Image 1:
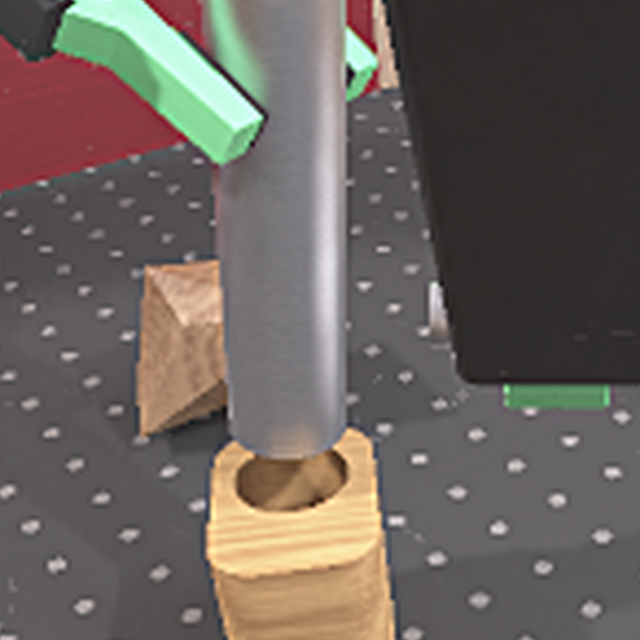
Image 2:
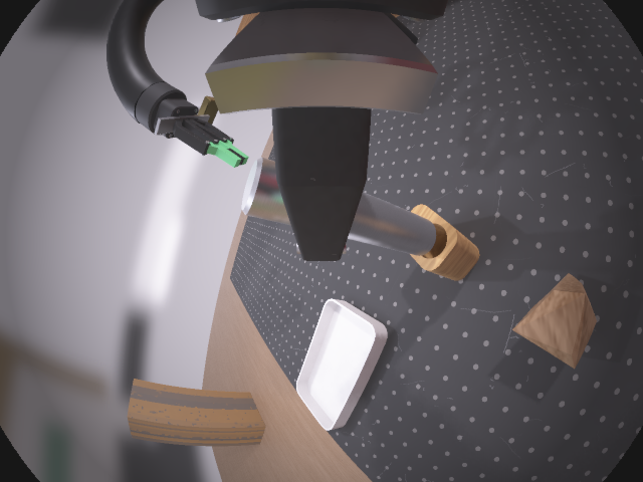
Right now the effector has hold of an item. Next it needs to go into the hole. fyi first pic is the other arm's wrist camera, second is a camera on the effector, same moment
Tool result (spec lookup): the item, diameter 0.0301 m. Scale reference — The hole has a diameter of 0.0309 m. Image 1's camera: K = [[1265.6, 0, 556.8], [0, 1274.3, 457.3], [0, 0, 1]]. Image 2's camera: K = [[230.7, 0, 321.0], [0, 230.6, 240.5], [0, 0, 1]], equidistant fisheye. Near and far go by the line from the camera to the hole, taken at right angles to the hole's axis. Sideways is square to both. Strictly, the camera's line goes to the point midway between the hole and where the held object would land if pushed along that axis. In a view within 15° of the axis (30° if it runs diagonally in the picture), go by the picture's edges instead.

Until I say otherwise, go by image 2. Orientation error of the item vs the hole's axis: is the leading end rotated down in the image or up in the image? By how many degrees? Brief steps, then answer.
Leading end at (422,237)
50 mm back along its center line: (377,222)
If it were straight, that would be at (382,216)
The difference has a component of 7.9 px down in the image
At about 1.52 px/mm, that's 7.9 / 1.52 = 5.2 mm
Its back end leans asin(5.2 / 50) = 6° that way, so its leading end points up in the image
Answer: Up, 6°

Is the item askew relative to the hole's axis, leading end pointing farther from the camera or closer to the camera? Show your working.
If it were straight, the item would be seen about 36° from end-on
It's seen about 38° from end-on
Its back end leans 38 - 36 = 2° farther from the camera, so its leading end points closer to the camera
Answer: Closer
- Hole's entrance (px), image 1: (291,476)
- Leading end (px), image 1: (289,430)
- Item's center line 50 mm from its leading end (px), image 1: (283,259)
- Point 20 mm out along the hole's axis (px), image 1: (281,415)
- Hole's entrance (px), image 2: (431,240)
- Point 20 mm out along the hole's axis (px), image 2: (419,233)
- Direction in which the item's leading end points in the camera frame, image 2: [0.86, 0.19, 0.47]
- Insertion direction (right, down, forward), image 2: [0.81, 0.27, 0.52]
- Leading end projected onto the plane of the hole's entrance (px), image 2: (430,242)
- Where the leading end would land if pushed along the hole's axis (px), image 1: (296,475)

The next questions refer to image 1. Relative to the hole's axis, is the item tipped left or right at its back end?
Right

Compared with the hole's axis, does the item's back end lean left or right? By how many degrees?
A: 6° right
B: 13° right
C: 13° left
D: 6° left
A
